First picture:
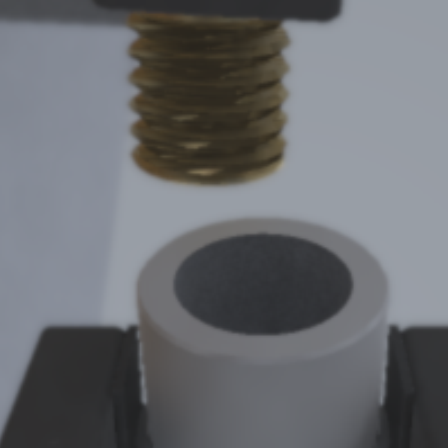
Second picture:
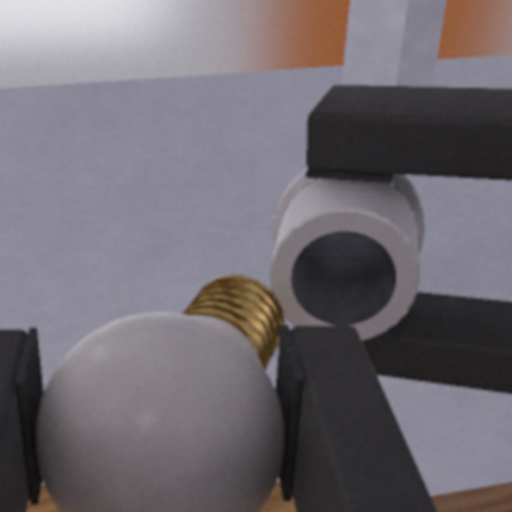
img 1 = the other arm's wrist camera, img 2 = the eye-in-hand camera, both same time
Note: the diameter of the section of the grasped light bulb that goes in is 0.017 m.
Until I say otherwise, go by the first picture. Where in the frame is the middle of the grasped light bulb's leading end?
x=208, y=161

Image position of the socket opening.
x=263, y=281

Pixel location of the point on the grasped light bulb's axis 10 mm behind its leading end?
x=208, y=66

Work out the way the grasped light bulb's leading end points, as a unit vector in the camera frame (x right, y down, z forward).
[-0.03, 0.85, 0.53]

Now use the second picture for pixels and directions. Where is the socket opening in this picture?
x=342, y=279

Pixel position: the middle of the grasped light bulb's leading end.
x=239, y=316

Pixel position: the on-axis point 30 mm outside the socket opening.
x=334, y=375

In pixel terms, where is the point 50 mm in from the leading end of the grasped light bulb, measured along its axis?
x=123, y=491

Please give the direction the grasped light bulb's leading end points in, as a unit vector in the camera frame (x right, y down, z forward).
[0.37, -0.52, 0.77]

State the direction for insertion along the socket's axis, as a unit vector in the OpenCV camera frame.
[0.21, -0.56, 0.80]

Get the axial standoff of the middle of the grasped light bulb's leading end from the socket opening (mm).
3.8 mm

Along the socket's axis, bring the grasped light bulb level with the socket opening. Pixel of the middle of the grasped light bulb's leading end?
x=242, y=306

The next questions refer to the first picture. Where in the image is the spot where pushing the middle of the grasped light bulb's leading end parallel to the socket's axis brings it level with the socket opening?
x=210, y=192

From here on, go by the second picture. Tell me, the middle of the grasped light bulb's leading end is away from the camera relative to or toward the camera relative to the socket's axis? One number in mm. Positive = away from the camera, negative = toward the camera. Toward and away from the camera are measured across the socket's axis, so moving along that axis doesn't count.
8.4

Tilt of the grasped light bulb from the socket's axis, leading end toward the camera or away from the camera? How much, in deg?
0 deg

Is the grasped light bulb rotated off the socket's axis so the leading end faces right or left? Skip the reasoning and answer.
Right

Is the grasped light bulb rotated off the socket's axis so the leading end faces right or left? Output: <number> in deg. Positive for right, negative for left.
9

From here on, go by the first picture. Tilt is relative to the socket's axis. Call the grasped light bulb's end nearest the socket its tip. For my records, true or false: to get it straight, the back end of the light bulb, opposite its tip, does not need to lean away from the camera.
True
